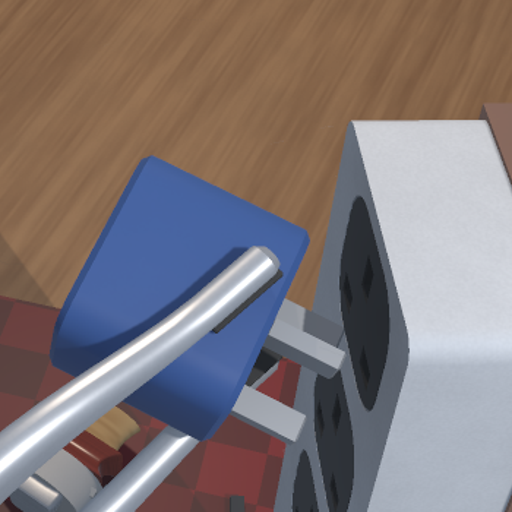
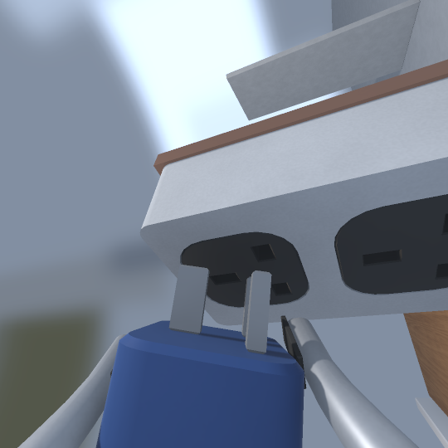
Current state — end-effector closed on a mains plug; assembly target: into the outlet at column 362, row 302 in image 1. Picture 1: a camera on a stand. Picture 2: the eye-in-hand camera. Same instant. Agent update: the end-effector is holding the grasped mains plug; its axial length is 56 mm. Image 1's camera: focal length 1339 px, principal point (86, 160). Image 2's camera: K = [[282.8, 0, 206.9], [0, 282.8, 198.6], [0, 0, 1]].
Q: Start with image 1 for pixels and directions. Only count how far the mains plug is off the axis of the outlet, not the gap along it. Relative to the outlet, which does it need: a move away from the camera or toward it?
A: away

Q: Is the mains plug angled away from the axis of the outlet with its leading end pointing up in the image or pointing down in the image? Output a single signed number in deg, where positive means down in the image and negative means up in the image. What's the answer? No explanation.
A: +27.5

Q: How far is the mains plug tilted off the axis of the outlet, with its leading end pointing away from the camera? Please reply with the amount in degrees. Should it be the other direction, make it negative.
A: -5.3

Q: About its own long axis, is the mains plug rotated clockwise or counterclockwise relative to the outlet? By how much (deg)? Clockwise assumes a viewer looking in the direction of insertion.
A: Clockwise, 22.9°
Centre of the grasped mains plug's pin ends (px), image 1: (330, 375)
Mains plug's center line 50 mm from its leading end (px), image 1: (118, 270)
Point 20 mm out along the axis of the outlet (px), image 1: (272, 303)
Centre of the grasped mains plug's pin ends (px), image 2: (222, 270)
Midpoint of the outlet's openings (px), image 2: (245, 276)
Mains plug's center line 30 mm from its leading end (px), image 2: (206, 397)
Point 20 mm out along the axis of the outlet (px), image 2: (244, 336)
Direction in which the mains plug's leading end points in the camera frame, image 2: [0.14, -0.94, 0.31]
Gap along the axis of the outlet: 10.4 mm
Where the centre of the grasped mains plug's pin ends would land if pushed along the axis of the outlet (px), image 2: (224, 240)
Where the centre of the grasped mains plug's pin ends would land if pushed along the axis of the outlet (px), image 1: (379, 375)

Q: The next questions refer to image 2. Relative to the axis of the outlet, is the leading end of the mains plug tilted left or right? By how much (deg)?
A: Right, 3.6°

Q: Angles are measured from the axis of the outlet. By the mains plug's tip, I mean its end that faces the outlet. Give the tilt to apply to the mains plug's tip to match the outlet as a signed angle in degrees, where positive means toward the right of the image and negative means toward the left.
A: -3.6°
